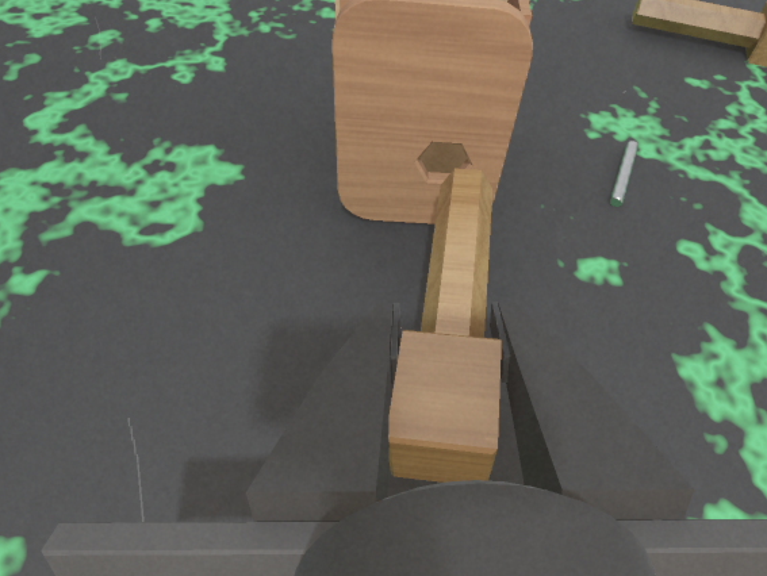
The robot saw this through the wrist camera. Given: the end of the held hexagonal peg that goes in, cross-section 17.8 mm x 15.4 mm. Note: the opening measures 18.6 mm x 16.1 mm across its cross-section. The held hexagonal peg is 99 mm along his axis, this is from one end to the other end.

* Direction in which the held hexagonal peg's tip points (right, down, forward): [0.13, -0.81, 0.58]
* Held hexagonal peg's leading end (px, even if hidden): (466, 185)
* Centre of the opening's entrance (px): (443, 163)
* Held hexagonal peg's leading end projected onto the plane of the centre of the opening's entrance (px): (465, 167)
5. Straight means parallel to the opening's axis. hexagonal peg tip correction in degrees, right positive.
-7
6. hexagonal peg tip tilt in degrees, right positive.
7
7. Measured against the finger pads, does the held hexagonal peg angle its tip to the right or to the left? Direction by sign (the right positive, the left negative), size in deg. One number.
7
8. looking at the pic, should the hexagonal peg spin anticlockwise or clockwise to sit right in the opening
clockwise
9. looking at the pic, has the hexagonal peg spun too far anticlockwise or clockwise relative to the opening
anticlockwise
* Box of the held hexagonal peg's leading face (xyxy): [444, 168, 489, 201]
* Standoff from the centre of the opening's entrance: 9.6 mm
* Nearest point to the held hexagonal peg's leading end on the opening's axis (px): (444, 182)
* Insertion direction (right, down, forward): [0.01, -0.80, 0.59]
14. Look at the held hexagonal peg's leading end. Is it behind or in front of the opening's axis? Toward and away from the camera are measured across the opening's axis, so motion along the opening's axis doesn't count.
Behind
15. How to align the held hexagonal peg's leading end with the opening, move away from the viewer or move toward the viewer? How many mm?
Toward, 2.3 mm
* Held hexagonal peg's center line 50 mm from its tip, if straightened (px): (475, 302)
